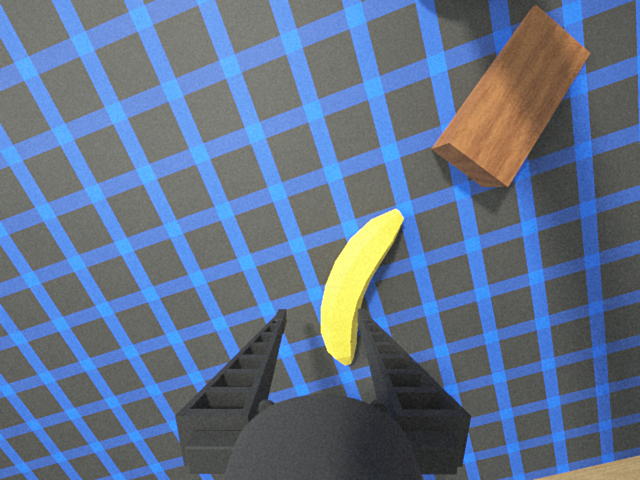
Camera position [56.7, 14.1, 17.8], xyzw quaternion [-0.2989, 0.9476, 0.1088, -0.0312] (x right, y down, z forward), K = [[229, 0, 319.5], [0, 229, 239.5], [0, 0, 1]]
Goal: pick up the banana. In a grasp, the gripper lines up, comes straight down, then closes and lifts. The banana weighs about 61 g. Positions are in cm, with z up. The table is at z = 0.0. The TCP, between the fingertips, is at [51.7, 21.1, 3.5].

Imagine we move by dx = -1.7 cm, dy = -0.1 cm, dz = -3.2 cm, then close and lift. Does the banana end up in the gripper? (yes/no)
yes
